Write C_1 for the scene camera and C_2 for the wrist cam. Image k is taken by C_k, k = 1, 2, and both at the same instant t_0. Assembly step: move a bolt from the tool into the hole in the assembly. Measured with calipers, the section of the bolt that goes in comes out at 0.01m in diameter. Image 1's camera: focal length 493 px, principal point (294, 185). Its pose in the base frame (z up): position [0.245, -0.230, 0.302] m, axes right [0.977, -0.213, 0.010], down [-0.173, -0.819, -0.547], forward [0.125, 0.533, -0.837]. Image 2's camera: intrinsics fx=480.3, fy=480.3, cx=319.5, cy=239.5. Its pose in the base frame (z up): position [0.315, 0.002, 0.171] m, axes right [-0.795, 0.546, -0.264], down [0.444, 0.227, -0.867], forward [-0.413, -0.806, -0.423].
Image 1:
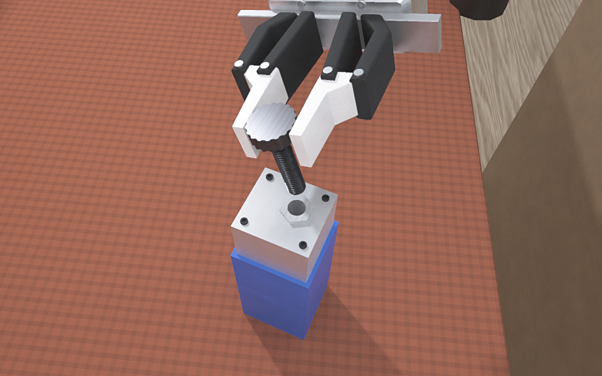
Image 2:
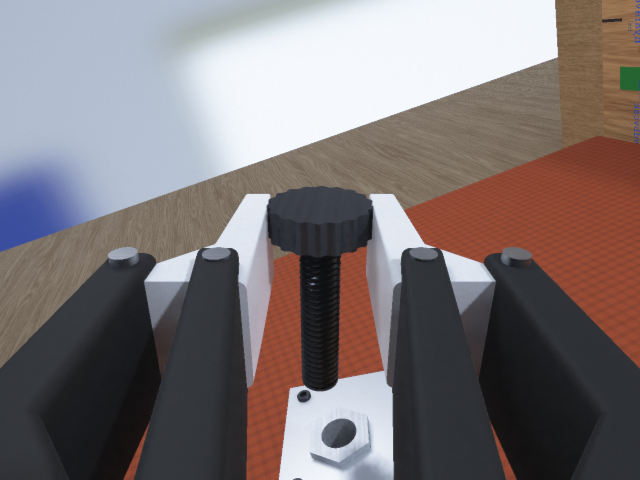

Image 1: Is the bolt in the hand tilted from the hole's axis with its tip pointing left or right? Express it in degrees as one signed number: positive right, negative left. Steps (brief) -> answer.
Tip at (297, 188)
50 mm back along its center line: (270, 121)
If it were straight, that would be at (298, 126)
The difference has a component of 28.4 px left
At about 2.24 px/mm, that's 28.4 / 2.24 = 12.7 mm
Its back end leans asin(12.7 / 50) = 15° that way, so its tip points right
Answer: 15
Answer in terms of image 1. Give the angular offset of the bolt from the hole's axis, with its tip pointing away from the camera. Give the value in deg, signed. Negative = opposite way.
-5
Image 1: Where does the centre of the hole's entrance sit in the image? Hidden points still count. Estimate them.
(296, 207)
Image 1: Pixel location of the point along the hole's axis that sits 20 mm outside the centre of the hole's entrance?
(297, 188)
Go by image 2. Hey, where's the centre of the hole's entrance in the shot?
(338, 432)
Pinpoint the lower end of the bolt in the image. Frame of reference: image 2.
(320, 379)
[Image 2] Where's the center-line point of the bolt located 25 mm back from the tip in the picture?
(320, 300)
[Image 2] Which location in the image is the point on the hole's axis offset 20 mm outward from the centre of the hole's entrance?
(320, 381)
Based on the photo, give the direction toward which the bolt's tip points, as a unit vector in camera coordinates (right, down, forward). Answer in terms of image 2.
[0.00, 0.91, 0.42]
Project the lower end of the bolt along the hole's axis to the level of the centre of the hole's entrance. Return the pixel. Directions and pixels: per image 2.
(338, 432)
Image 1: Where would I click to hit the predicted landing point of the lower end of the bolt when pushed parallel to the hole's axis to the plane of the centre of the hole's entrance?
(296, 207)
